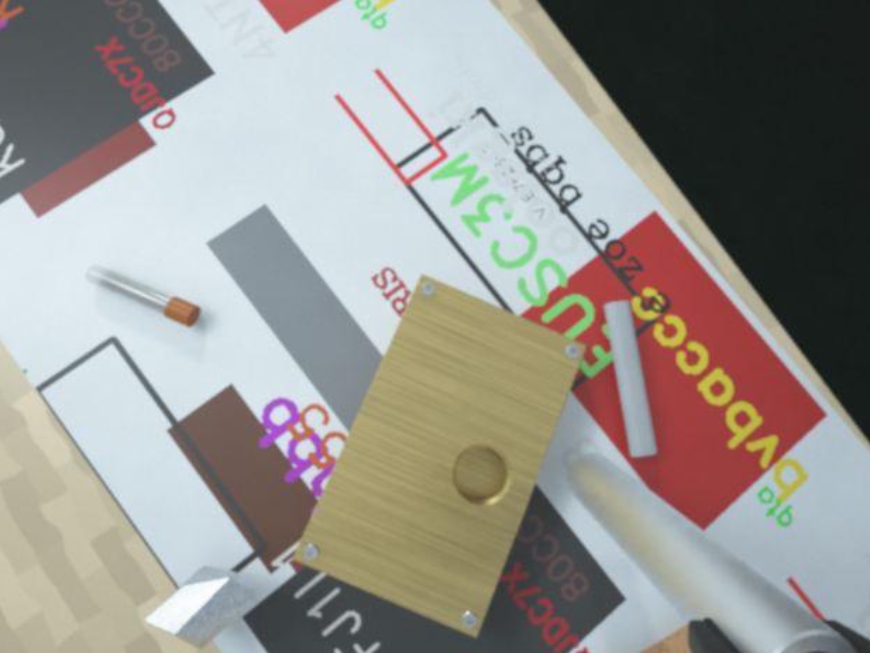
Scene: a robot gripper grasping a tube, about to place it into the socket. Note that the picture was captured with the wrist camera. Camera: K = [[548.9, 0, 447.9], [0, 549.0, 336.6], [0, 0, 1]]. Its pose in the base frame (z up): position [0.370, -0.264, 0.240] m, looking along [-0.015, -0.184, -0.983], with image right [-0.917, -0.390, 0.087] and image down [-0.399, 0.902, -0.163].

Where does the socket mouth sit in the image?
[482, 474]
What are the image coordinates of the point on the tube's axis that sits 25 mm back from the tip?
[616, 500]
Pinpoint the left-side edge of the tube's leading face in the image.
[566, 478]
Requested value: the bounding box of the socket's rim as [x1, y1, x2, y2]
[456, 447, 508, 501]
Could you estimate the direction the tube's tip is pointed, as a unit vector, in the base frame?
[0.10, -0.21, -0.97]
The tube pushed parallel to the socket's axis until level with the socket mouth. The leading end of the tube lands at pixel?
[588, 477]
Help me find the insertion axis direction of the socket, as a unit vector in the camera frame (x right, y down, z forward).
[-0.09, 0.16, 0.98]
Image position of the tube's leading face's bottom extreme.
[590, 502]
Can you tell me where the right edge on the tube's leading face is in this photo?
[616, 477]
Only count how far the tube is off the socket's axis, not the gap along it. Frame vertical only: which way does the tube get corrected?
Toward the top
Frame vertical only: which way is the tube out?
Toward the bottom
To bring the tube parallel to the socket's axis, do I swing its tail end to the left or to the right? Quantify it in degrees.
0°
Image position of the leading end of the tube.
[591, 477]
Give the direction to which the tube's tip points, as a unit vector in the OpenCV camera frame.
[-0.09, -0.07, 0.99]
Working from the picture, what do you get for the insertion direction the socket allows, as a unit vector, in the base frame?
[0.00, 0.00, -1.00]
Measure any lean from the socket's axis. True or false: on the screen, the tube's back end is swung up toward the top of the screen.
False
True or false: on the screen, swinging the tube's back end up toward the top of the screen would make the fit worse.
False
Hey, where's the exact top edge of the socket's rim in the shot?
[482, 447]
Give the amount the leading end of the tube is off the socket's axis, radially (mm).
43.4
